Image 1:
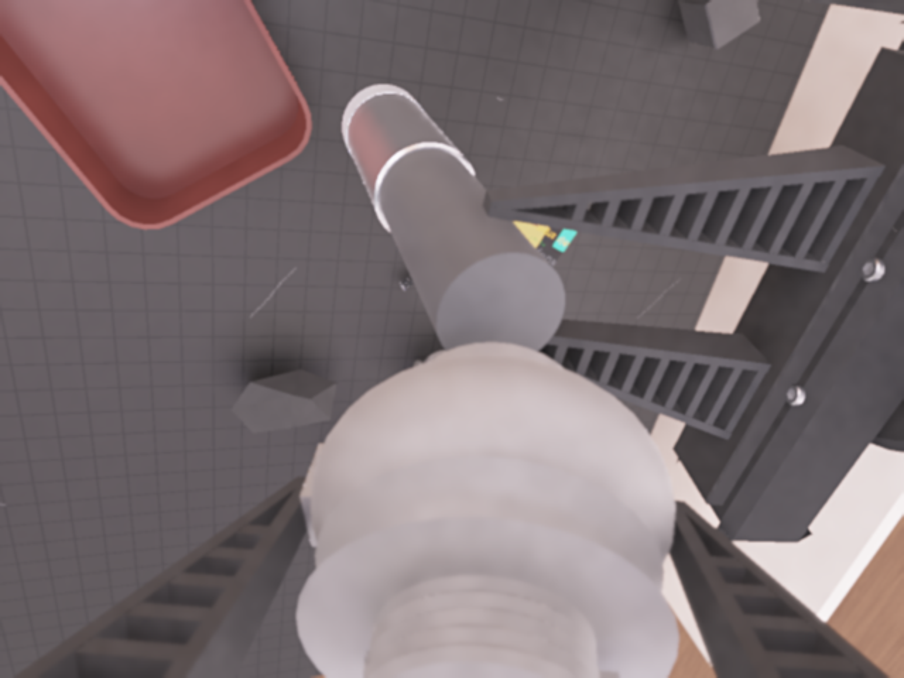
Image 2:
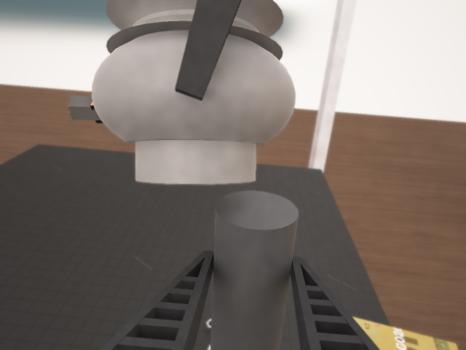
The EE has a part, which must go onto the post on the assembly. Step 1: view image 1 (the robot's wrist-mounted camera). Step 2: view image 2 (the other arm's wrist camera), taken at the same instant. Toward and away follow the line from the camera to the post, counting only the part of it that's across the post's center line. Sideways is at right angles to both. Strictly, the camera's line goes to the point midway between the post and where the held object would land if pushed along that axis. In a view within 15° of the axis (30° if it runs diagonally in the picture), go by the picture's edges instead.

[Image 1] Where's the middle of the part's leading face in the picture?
[493, 417]

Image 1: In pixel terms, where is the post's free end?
[502, 314]

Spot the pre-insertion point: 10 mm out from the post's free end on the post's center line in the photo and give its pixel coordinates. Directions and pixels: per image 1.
[520, 343]

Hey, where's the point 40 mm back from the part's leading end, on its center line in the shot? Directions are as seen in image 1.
[484, 602]

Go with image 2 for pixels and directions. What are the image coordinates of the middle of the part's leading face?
[196, 180]

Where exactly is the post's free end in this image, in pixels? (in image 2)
[256, 208]

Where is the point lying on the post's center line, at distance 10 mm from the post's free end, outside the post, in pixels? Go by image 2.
[259, 177]

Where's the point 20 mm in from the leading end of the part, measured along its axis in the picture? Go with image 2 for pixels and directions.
[196, 113]

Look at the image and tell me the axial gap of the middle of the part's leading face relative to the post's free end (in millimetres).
8 mm

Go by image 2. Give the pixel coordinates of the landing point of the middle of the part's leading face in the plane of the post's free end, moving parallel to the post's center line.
[196, 203]

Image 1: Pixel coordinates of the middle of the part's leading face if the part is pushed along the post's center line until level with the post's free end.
[481, 393]

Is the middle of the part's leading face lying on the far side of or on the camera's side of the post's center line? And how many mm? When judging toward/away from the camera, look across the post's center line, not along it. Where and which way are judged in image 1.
Far side, 15 mm

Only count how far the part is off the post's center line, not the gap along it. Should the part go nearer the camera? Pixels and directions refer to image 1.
Yes

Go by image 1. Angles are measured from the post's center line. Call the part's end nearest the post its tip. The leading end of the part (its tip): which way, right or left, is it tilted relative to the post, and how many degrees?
Right, 18°

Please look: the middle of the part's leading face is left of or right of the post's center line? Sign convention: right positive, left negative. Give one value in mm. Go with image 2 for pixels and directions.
-19

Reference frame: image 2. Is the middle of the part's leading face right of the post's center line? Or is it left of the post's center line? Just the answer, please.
Left

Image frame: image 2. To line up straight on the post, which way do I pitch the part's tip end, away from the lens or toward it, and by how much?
Away from the lens, 20°

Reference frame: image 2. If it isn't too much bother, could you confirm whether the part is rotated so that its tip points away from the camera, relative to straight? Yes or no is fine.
No
